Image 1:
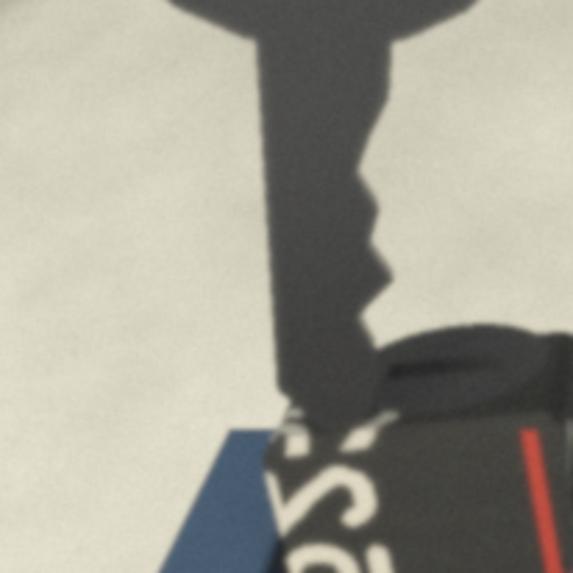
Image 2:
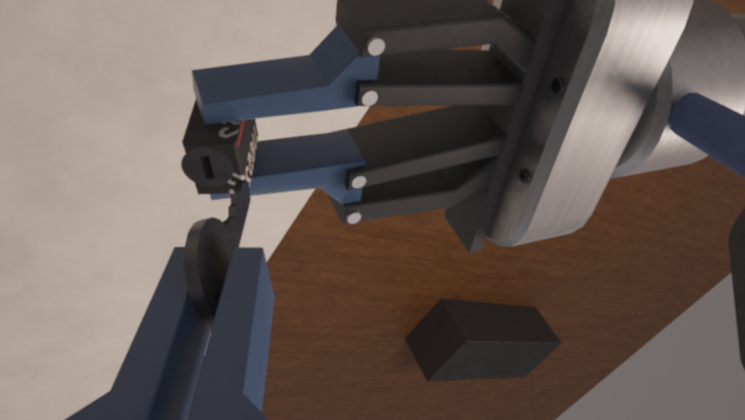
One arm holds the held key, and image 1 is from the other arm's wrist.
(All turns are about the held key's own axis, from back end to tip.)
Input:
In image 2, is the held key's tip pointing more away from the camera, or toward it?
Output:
away

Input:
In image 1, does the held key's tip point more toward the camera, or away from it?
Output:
away

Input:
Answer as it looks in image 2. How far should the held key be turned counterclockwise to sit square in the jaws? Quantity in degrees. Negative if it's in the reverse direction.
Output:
-13

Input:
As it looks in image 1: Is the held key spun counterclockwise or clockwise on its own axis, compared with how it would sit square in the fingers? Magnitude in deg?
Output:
13° counterclockwise
